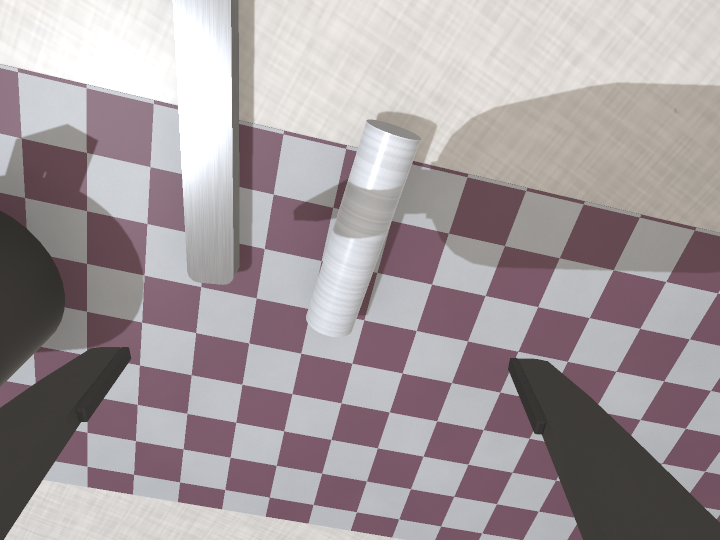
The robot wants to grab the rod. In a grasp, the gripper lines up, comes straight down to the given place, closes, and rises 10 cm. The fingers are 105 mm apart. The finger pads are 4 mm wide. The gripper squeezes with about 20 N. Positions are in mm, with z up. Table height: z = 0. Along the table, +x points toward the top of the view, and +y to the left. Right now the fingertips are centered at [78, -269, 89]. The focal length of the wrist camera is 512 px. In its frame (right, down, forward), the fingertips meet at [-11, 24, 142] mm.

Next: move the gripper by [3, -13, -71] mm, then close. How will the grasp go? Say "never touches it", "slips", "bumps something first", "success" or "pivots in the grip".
slips

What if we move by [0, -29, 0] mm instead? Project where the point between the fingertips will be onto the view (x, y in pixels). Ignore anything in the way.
[425, 358]

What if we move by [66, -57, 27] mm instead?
[620, 136]

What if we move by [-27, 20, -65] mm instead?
[285, 319]
